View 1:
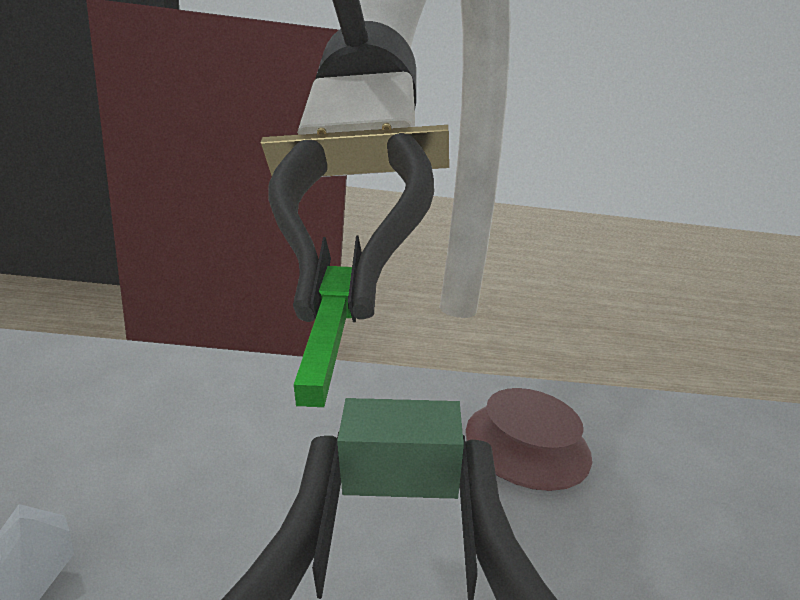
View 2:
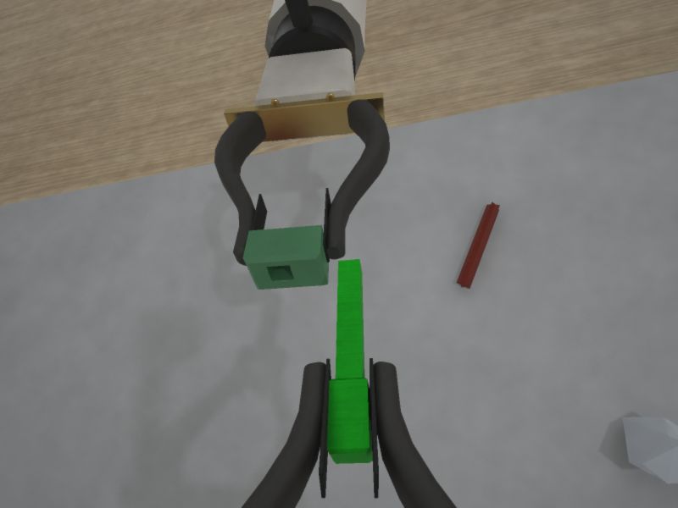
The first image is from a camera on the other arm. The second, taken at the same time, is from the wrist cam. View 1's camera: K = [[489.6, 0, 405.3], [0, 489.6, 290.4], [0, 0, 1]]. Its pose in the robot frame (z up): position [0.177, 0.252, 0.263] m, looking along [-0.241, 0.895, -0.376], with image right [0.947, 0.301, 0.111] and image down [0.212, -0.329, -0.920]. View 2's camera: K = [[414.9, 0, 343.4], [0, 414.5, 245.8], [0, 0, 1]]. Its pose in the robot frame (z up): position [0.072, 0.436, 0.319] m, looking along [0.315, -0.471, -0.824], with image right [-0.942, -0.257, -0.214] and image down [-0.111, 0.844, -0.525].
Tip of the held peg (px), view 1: x=309, y=396
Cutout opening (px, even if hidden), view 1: x=410, y=419
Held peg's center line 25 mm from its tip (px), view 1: x=323, y=345
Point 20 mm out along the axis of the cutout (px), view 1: x=411, y=374
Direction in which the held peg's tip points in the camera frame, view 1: [-0.03, 0.52, -0.86]
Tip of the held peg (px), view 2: x=350, y=266
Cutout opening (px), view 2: x=280, y=273
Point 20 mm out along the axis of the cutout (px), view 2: x=275, y=313
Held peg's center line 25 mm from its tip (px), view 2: x=350, y=320
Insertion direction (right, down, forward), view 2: [0.01, -0.74, 0.67]
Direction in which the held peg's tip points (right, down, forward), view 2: [0.01, -0.75, 0.66]
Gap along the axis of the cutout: 3 mm
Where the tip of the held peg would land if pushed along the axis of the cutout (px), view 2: x=350, y=260
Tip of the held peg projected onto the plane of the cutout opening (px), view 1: x=307, y=403
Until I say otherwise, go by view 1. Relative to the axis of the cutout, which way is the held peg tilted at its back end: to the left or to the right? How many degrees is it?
0°
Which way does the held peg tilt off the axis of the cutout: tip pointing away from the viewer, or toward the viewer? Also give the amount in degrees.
0°
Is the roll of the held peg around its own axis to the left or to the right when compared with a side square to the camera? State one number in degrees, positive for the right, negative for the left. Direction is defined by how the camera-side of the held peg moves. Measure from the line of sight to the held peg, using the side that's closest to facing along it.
-16
